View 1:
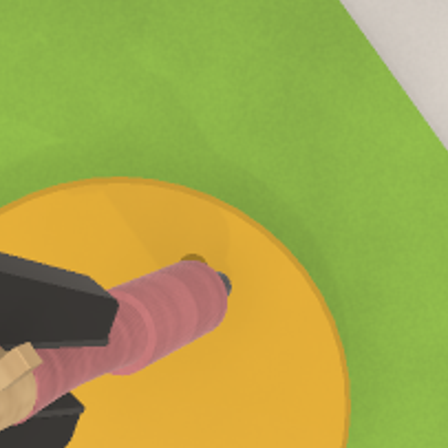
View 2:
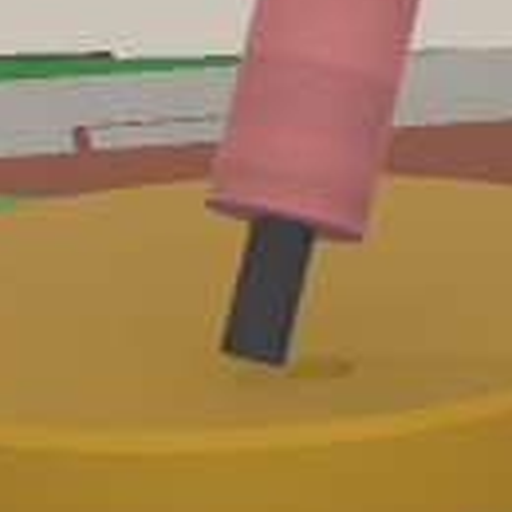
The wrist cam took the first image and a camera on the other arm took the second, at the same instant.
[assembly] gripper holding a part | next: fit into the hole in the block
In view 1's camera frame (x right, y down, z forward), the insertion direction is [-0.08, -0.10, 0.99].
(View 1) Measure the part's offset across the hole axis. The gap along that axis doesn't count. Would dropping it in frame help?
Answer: No
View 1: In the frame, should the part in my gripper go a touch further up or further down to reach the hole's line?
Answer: up
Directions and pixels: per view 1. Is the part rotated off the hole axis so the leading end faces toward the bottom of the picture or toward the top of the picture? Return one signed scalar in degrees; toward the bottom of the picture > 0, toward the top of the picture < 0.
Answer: -6.4
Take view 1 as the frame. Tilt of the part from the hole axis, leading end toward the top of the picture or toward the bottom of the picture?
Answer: Up
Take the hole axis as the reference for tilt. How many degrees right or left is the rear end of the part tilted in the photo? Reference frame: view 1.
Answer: 25.7° left.
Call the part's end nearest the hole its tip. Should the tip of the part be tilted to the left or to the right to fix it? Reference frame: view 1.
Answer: The tip should be tilted to the left.
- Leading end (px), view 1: (218, 285)
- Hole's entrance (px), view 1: (192, 269)
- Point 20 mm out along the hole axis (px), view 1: (194, 278)
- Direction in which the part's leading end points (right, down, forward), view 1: [0.36, -0.20, 0.91]
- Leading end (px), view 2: (251, 359)
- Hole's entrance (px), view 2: (320, 369)
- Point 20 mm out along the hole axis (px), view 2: (309, 87)
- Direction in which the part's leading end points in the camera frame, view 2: [-0.21, 0.95, -0.25]
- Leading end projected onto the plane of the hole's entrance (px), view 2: (252, 375)
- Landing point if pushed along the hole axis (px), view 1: (218, 285)
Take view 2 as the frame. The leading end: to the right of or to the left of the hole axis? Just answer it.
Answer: Left
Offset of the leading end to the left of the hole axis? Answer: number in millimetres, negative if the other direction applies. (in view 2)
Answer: 4.7
